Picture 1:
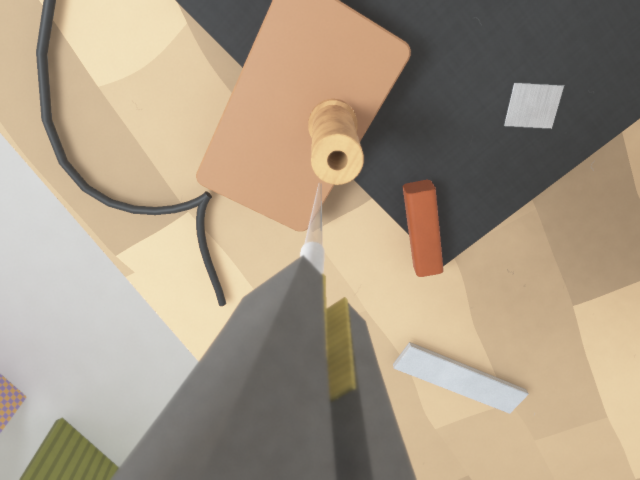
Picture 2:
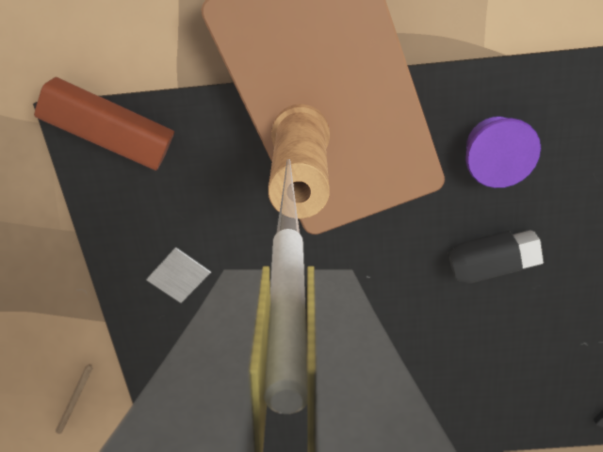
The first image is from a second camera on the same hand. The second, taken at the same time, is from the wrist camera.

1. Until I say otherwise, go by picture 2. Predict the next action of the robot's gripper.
Move the held pipette 4 mm to the right and 11 mm away from the viewer. Then slide it straight in.
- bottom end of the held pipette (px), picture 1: [319, 184]
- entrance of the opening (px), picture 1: [337, 160]
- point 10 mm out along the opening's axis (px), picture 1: [338, 169]
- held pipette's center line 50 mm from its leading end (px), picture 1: [313, 245]
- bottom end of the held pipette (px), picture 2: [288, 160]
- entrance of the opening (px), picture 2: [298, 192]
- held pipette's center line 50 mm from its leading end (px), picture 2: [288, 233]
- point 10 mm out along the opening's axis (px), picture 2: [298, 205]
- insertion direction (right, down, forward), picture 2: [0.00, -0.47, 0.88]
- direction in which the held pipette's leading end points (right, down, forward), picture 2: [-0.03, -0.44, 0.90]
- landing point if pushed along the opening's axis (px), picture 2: [288, 160]
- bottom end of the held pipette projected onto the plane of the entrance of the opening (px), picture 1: [319, 183]
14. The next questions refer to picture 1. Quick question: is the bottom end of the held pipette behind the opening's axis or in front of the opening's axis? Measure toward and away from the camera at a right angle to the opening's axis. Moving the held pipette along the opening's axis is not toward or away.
behind
